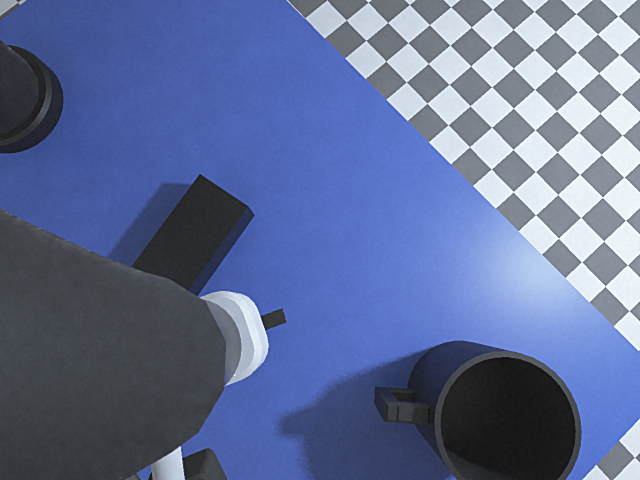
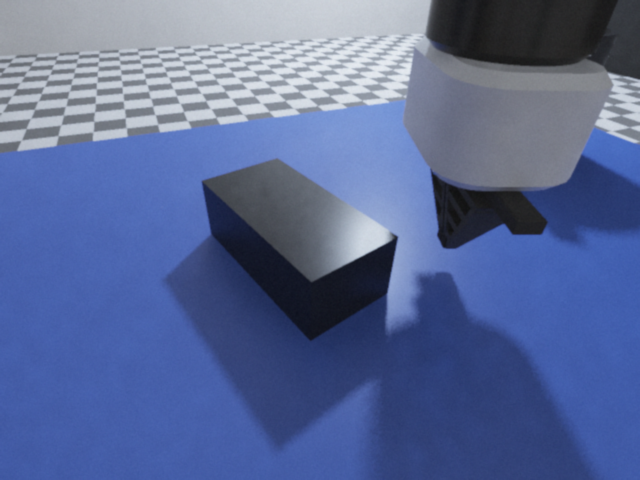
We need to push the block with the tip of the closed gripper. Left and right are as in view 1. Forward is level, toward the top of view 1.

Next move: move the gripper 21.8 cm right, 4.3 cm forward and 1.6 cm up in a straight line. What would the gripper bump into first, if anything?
Nothing
